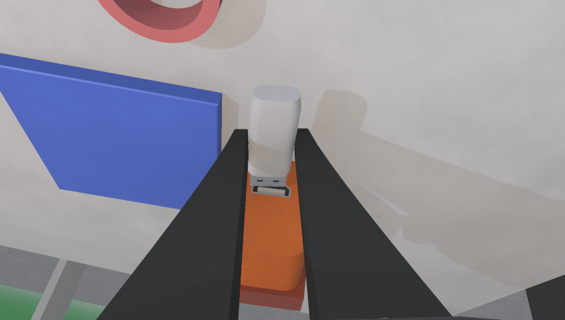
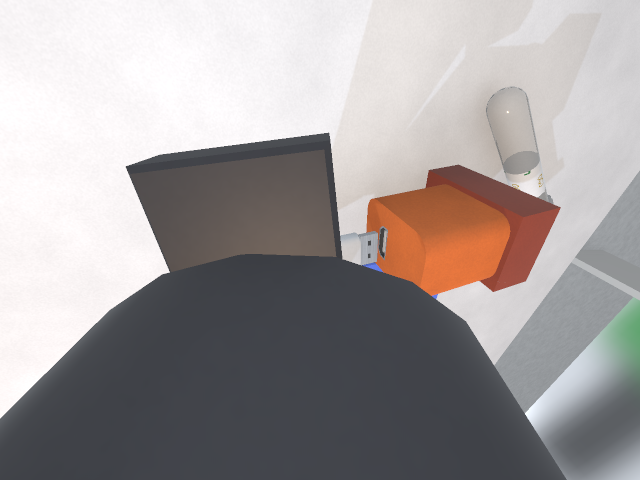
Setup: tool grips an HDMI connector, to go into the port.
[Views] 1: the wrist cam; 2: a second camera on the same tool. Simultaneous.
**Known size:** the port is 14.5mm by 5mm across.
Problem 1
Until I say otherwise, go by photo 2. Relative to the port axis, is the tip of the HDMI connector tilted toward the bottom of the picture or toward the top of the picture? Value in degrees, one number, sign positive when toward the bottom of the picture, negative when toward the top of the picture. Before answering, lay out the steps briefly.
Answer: Tip at [375, 245]
10 mm back along its center line: [355, 250]
If it were straight, that would be at [354, 250]
The difference has a component of 0.4 px toward the top of the picture
At about 2.29 px/mm, that's 0.4 / 2.29 = 0.2 mm
Its tail end leans asin(0.2 / 10) = 1° that way, so its tip points toward the bottom of the picture
=> 1
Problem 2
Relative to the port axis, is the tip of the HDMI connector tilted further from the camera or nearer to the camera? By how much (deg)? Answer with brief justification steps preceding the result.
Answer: If it were straight, the HDMI connector would be seen about 65° from end-on
It's seen about 62° from end-on
Its tail end leans 65 - 62 = 3° nearer to the camera, so its tip points further from the camera
=> further, 3°
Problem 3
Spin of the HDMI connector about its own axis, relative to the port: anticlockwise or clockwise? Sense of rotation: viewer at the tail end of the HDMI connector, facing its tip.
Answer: anticlockwise
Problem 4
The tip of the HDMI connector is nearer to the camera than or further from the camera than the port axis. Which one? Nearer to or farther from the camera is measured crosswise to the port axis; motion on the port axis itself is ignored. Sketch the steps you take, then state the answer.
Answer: Photo 2: tip at [375, 245], port at [382, 242]
Photo 1: tip at [267, 181], port at [271, 188]
Let g be the gap along the axis, d the offset away from photo 2's camera, and s the offset downward in photo 2
s ≈ 0.7 mm
In photo 2 it looks 3.5 mm out along the axis: 0.89 g + 0.45 d = 3.5
In photo 1 it looks -1.8 mm across the axis (right is positive): -0.55 d - 0.84 s = -1.8
Solving: g = 2.8 mm, d = 2.2 mm
=> further
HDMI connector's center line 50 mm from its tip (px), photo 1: [276, 94]
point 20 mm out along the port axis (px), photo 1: [272, 159]
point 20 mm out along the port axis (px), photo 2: [340, 252]
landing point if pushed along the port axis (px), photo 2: [380, 244]
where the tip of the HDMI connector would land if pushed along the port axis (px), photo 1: [267, 185]
